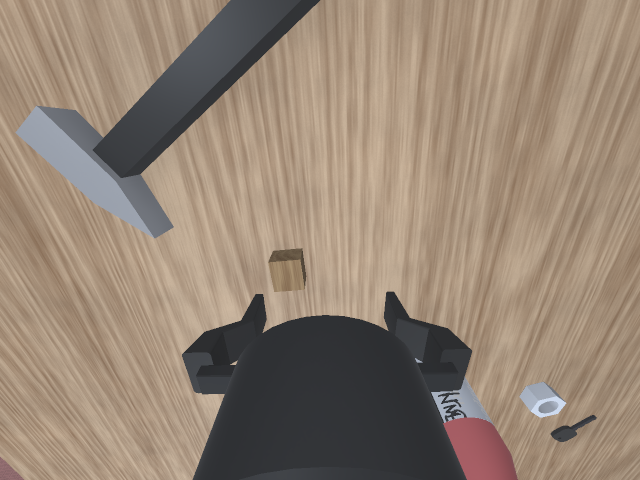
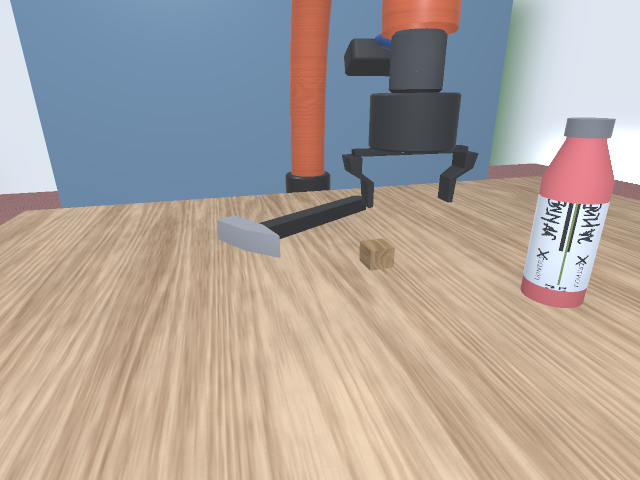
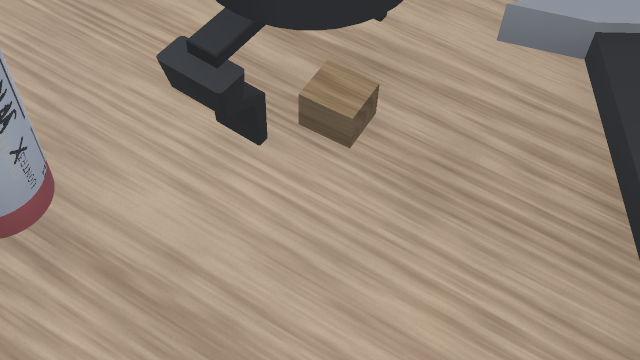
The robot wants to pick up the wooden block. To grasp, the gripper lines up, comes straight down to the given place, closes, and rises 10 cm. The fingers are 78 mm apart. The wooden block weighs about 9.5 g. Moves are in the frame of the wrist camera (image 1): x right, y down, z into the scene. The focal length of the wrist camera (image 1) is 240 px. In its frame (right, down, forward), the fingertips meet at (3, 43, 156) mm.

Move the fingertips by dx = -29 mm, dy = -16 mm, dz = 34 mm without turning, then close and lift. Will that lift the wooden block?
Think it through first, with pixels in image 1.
Open fingertips: (238, 275) and (336, 273)
Their height above the table: 26 mm
Way in: clear.
Between the pads: nothing. They close 4 mm short of it.
Answer: No

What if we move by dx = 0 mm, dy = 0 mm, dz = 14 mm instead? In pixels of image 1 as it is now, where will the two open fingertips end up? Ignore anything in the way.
(269, 301) and (379, 299)

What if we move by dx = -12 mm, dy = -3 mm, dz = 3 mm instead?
(248, 300) and (365, 298)

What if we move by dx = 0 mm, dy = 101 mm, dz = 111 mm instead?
(287, 369) and (357, 368)

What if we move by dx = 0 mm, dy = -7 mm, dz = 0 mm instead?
(265, 296) and (384, 294)

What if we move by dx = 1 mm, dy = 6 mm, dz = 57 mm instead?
(280, 295) and (368, 294)

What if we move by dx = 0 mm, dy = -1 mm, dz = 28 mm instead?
(273, 295) and (374, 293)

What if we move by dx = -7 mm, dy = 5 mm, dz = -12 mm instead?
(248, 321) and (378, 319)

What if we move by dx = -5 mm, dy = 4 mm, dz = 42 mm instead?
(271, 298) and (365, 296)
